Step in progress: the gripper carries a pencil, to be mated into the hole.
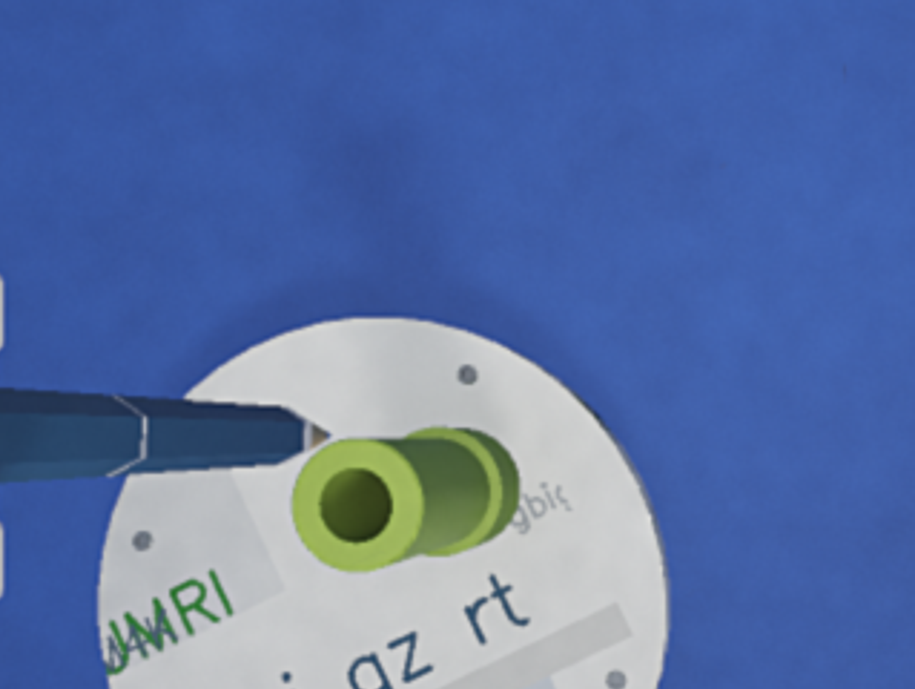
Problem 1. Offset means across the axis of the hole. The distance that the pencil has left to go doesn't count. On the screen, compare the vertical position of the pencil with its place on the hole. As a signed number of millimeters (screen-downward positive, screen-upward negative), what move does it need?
+10 mm
